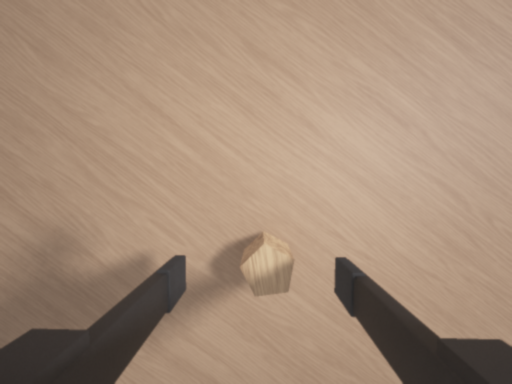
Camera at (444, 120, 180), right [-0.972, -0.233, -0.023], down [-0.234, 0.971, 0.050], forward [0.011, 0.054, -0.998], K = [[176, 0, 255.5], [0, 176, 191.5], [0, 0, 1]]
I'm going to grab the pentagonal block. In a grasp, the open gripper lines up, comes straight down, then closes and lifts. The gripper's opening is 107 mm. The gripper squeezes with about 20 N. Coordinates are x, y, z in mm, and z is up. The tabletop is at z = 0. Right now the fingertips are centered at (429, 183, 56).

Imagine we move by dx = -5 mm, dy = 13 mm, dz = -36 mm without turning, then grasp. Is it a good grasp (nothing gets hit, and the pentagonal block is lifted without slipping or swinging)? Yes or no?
Yes

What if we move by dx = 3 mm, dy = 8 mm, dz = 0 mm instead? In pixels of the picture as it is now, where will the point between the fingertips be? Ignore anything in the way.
(253, 282)

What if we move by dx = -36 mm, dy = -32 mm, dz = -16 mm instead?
(312, 236)
